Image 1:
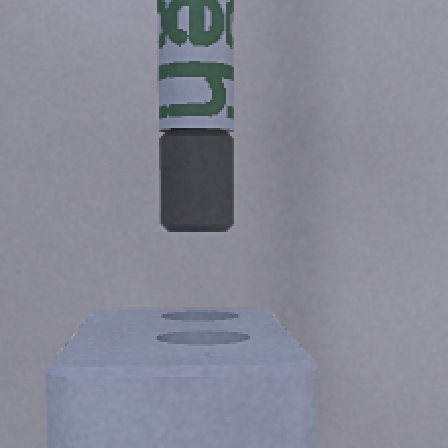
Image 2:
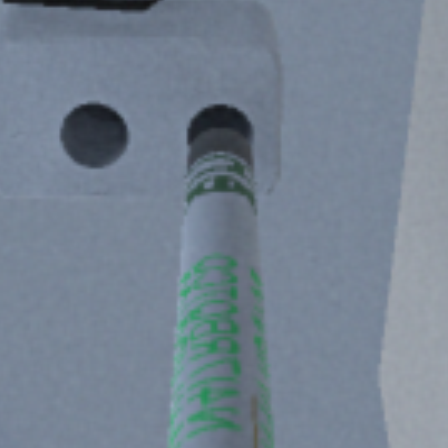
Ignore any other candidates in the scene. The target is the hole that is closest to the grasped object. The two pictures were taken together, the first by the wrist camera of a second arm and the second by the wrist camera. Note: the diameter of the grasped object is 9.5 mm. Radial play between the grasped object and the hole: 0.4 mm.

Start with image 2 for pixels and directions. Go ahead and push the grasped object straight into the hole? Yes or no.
Yes. It's lined up and straight, so slide it straight in.
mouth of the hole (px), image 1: (200, 315)
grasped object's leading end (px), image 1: (197, 231)
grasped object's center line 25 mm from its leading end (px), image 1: (195, 31)
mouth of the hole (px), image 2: (220, 137)
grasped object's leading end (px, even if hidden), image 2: (220, 157)
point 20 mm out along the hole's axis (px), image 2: (220, 179)
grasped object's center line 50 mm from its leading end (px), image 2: (220, 292)
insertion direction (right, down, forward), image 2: [-0.09, -0.38, 0.92]
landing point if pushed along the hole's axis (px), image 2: (220, 135)
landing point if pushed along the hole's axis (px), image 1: (198, 315)
